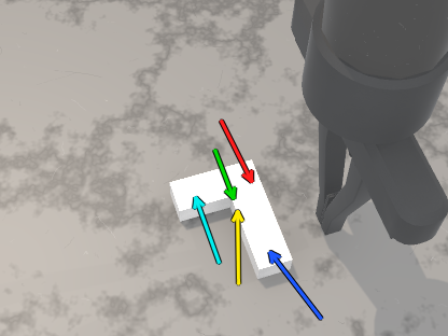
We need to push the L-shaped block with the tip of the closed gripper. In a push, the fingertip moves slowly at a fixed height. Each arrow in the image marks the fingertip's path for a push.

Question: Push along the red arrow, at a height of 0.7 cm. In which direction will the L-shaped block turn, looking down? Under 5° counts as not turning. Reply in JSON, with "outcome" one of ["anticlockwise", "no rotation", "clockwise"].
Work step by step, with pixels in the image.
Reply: The push goes from [221, 121] to [251, 180].
In the image, it goes mostly down.
The center of mass is at [237, 210].
The push's line passes right of the center of mass.
Pushing down, right of the center of mass, turns it clockwise.
Answer: {"outcome": "clockwise"}
